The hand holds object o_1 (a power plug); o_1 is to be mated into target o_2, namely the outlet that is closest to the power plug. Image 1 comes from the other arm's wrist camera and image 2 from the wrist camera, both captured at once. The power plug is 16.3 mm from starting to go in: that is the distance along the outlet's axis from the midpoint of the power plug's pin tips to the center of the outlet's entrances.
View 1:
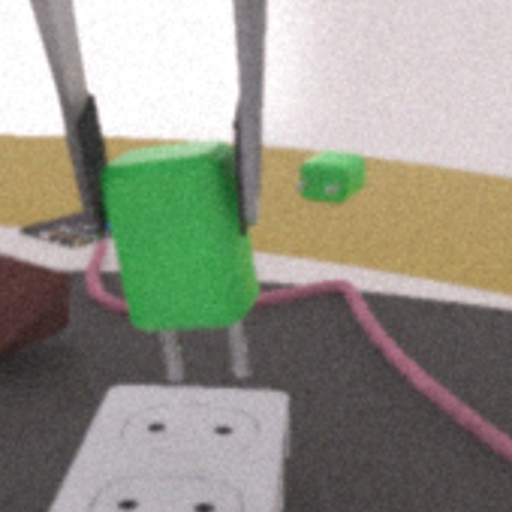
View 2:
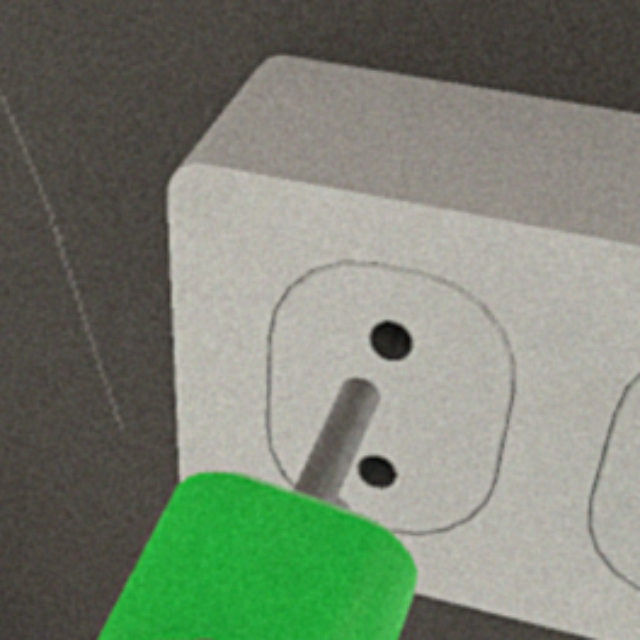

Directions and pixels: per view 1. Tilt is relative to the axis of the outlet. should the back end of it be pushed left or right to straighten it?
right
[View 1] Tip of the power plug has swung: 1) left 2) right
2
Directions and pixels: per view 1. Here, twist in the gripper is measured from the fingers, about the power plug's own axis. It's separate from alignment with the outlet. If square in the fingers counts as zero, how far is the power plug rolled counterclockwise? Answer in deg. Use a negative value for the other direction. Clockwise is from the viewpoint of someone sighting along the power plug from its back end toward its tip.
-8
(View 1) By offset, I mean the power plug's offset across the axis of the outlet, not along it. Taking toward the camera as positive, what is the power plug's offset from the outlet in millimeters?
1 mm
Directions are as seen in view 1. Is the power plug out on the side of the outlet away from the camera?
No
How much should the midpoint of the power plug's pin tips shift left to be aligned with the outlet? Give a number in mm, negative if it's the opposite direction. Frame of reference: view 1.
6
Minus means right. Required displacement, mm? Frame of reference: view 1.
6 mm
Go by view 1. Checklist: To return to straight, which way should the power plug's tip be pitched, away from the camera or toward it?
The tip should be pitched 2° away from the camera.
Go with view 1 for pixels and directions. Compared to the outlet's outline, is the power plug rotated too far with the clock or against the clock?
with
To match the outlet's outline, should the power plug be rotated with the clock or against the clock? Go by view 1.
against
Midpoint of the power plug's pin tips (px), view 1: (209, 377)
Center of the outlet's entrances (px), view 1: (189, 428)
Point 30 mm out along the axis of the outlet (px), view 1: (186, 330)
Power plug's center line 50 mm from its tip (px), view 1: (175, 201)
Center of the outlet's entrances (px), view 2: (383, 409)
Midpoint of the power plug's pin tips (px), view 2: (347, 451)
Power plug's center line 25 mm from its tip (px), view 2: (270, 624)
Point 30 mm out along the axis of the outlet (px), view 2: (304, 570)
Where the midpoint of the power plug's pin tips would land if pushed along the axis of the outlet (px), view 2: (389, 368)
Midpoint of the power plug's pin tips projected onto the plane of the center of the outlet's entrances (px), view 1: (210, 430)
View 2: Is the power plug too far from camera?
No
